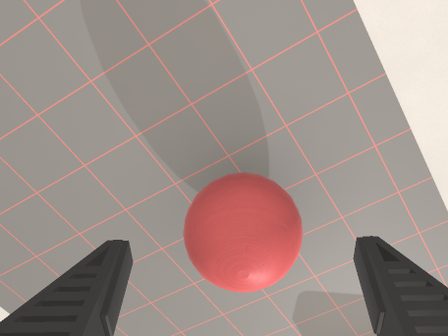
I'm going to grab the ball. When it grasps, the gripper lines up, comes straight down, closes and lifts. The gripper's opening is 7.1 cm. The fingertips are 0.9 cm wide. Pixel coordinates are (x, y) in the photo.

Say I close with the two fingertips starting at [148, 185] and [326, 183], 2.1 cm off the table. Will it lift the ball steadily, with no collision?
No.
